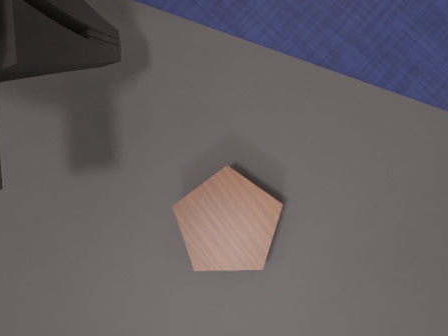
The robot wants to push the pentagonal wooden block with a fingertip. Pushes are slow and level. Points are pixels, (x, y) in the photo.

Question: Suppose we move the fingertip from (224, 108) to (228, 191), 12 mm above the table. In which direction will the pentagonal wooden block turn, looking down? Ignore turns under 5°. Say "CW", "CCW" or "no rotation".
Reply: no rotation
